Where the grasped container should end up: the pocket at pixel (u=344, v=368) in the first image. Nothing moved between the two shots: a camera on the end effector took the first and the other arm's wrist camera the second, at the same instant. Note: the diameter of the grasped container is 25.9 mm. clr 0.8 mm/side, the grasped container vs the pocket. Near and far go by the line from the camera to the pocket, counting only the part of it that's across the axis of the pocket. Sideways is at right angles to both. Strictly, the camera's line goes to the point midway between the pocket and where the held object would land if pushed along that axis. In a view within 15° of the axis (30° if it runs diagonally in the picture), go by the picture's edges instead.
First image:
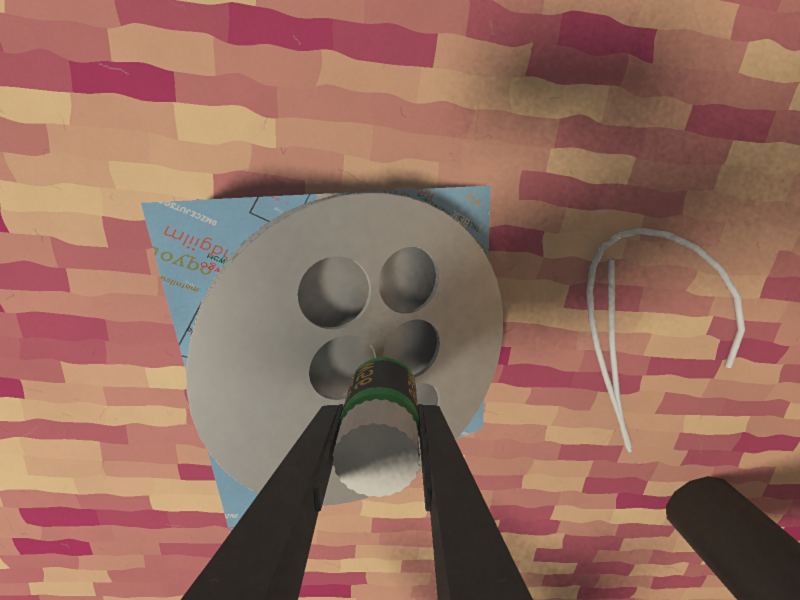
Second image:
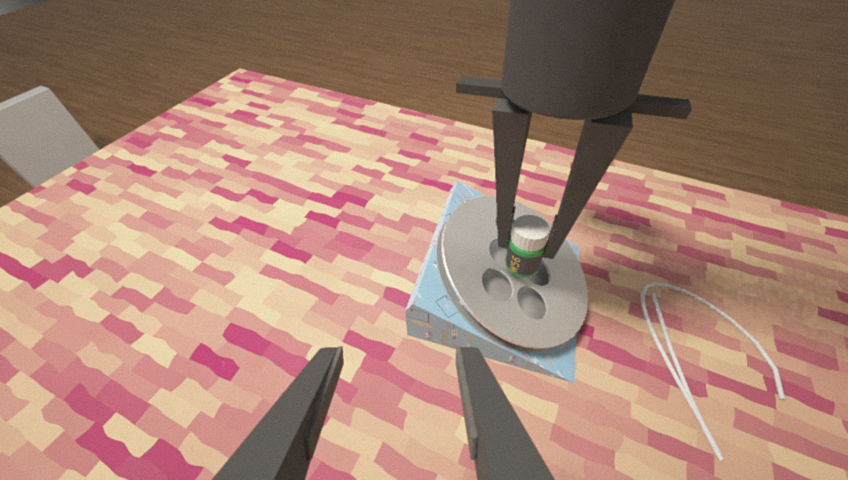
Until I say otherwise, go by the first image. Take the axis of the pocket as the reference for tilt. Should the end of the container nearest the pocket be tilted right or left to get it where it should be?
left
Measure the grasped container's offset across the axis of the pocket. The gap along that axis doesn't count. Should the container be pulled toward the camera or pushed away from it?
pulled
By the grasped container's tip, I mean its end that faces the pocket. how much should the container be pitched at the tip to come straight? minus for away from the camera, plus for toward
+15°
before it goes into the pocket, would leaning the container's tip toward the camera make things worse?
no
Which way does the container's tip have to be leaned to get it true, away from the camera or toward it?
Toward
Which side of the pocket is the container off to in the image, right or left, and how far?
Right, 7.9 mm
